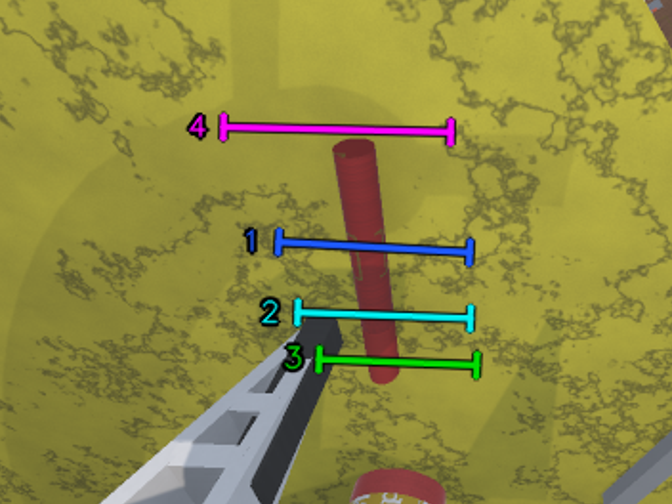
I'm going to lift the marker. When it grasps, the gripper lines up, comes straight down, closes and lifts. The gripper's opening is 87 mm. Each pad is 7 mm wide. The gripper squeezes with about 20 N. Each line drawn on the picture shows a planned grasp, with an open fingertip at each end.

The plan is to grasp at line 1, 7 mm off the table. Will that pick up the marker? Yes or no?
Yes
